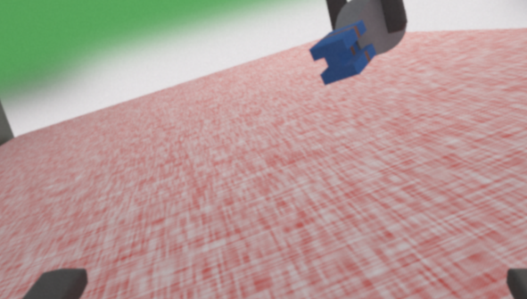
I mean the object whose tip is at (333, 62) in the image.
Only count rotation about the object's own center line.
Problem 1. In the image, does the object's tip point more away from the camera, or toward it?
Toward
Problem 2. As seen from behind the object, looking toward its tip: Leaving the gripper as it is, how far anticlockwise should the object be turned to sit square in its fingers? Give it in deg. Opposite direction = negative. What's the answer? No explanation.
+5
